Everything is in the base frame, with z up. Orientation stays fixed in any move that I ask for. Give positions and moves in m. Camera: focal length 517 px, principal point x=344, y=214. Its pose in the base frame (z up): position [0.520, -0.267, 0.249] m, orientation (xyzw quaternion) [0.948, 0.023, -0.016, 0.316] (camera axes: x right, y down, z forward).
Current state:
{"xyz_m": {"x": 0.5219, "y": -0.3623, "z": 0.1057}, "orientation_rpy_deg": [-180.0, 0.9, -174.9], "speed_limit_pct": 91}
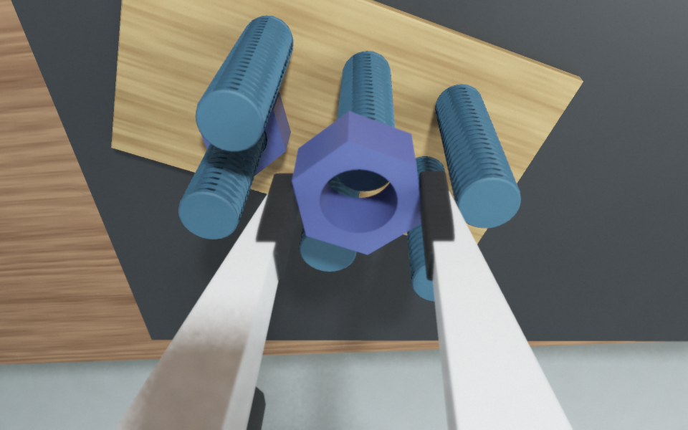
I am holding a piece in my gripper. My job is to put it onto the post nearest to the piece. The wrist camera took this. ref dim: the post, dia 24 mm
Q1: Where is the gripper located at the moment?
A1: {"x": 0.5219, "y": -0.3623, "z": 0.1057}
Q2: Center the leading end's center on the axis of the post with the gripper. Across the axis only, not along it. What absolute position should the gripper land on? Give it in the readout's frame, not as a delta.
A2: {"x": 0.5239, "y": -0.3625, "z": 0.1057}
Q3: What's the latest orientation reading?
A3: [-180.0, 0.9, -174.9]
